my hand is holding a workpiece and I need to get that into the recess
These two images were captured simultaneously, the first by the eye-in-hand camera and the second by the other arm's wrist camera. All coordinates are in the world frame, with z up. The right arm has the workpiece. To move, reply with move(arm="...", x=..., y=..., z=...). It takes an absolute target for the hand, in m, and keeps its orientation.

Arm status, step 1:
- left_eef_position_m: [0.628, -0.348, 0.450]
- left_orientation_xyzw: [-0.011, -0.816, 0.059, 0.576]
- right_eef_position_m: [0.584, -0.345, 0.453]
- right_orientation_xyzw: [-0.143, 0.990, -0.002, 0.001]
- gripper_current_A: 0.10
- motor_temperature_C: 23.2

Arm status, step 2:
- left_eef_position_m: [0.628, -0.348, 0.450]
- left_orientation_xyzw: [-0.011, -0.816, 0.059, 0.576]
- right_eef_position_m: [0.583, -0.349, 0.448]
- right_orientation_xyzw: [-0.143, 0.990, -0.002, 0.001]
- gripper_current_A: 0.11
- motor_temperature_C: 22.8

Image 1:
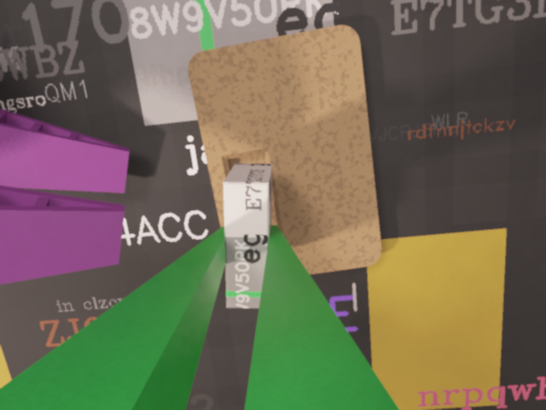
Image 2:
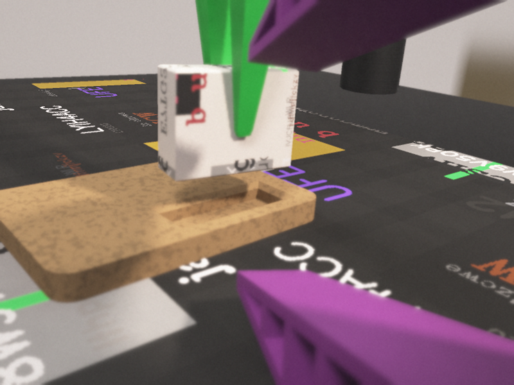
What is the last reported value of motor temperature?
22.8 C
